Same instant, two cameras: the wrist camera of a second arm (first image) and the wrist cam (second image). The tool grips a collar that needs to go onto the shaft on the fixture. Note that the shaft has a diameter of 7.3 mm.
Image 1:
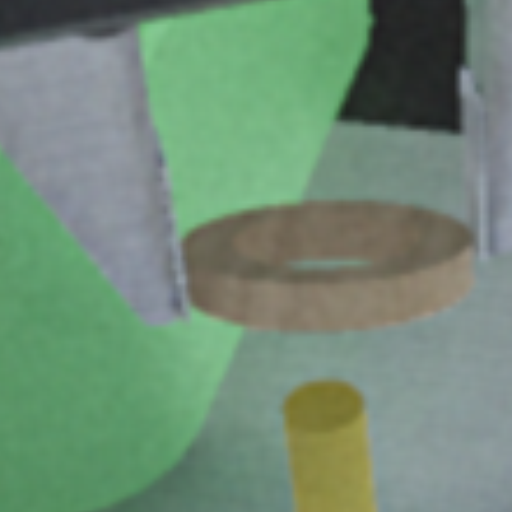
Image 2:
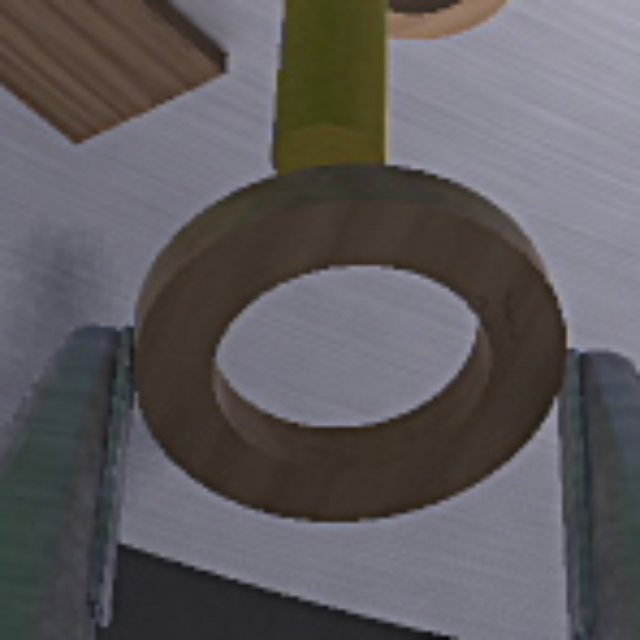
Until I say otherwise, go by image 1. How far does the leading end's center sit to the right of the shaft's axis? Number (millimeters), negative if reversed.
1.5
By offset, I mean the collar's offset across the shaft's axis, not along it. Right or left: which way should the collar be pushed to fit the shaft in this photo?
It should be pushed to the left.
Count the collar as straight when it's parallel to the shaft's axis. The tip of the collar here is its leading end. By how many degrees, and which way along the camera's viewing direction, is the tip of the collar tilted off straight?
20° toward the camera
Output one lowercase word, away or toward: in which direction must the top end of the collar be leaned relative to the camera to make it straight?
toward
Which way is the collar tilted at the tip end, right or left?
Left
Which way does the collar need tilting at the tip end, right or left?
Right
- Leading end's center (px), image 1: (327, 286)
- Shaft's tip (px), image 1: (323, 405)
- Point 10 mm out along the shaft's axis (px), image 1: (313, 316)
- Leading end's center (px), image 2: (344, 331)
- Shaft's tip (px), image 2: (327, 160)
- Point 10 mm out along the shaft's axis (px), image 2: (321, 285)
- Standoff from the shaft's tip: 13.1 mm
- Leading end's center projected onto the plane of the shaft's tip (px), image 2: (350, 166)
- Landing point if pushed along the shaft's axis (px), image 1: (341, 404)
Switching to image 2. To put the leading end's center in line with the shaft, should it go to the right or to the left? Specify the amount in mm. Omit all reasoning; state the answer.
Left, 1.5 mm
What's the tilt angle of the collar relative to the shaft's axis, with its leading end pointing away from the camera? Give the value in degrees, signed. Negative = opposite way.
19
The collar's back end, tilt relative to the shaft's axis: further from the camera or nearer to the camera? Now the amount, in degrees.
Nearer, 19 degrees
